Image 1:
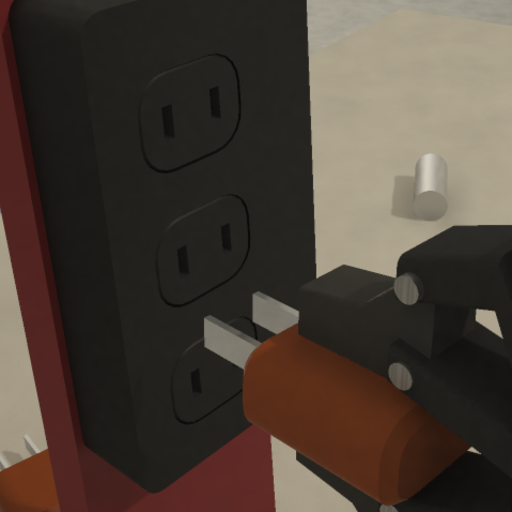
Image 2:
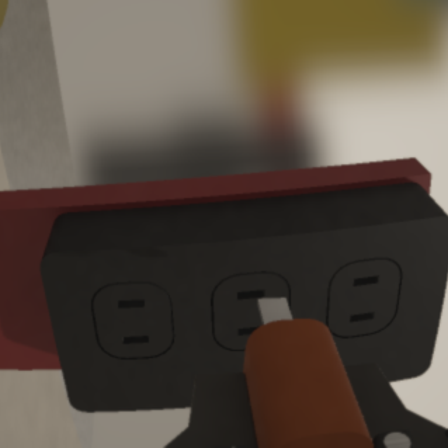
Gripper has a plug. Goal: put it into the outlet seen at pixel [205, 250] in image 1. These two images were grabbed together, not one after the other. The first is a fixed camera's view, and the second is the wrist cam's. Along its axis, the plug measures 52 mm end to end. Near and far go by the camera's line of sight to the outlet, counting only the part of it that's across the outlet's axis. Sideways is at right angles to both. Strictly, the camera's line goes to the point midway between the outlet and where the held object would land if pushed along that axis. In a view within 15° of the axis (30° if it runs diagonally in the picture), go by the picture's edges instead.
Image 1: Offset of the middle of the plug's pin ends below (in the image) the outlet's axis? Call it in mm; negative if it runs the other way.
+10.0
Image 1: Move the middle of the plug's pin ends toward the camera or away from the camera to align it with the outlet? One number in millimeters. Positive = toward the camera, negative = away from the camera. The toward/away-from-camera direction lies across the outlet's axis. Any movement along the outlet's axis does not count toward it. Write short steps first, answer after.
Image 1: tip at (230, 317), outlet at (205, 250)
Image 2: tip at (268, 322), outlet at (251, 313)
Let g be the gap along the axis, d the offset away from image 1's camera, and s the offset downward in image 1
s ≈ 10.0 mm
In image 1 it looks 10.1 mm out along the axis: 0.74 g + 0.67 d - 0.02 s = 10.1
In image 2 it looks 3.4 mm across the axis (right is positive): -0.81 d - 0.59 s = 3.4
Solving: g = 24.3 mm, d = -11.5 mm
=> -11.5
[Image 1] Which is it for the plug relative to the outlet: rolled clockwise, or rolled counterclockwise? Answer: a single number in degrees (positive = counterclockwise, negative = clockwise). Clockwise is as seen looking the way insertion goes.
-5
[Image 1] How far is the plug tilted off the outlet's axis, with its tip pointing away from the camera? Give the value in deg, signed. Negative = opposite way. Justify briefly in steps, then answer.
If it were straight, the plug would be seen about 51° from end-on
It's seen about 51° from end-on
Its back end leans 51 - 51 = 0°
=> 0
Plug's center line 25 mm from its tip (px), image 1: (326, 369)
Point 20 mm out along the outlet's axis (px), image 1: (270, 281)
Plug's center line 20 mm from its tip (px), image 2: (283, 380)
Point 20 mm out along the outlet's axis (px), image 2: (261, 360)
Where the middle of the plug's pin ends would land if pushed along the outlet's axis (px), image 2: (254, 267)
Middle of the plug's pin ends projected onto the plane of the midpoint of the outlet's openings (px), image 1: (150, 275)
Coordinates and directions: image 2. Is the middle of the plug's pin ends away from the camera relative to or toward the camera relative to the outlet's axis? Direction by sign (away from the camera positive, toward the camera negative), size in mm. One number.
-14.7
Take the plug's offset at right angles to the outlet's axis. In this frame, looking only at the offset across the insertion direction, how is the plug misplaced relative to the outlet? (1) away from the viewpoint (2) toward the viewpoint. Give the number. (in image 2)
2
